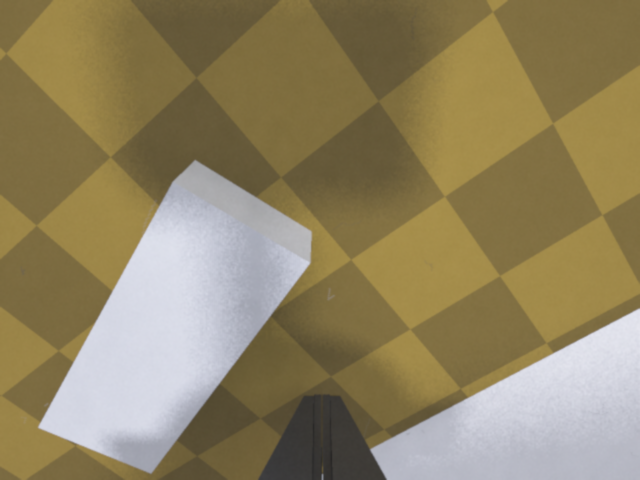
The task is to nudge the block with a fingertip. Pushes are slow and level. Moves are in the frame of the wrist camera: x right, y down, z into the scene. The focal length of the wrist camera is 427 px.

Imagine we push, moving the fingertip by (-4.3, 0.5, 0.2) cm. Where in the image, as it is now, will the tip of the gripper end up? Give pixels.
(145, 420)

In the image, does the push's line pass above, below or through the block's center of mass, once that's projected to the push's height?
Below it

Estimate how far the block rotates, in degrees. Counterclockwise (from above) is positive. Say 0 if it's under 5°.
-19
